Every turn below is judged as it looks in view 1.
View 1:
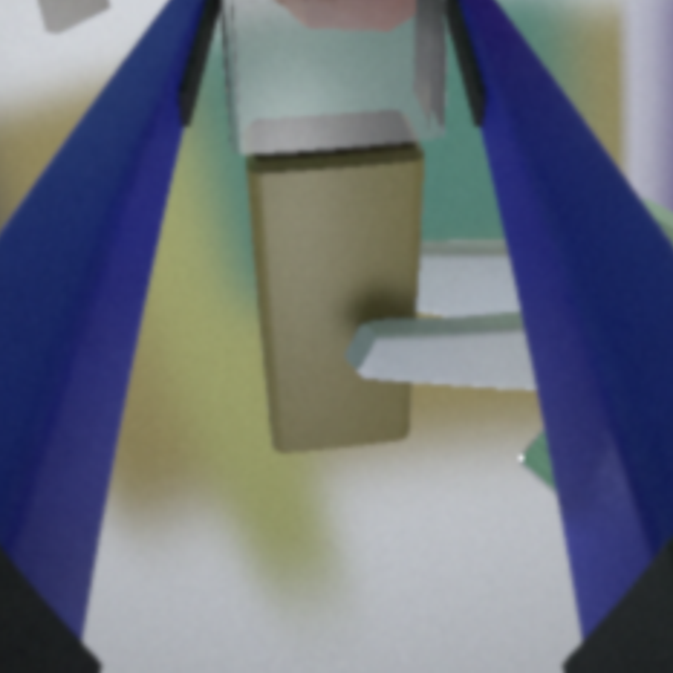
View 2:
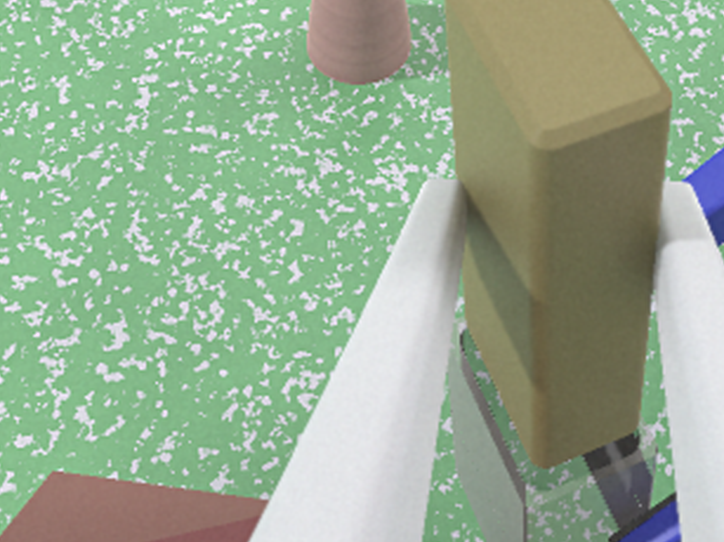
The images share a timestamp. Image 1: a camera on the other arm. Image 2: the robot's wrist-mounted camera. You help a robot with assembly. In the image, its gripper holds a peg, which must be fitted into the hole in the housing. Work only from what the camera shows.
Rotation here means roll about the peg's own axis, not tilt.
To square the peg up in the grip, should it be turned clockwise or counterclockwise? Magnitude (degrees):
25° counterclockwise
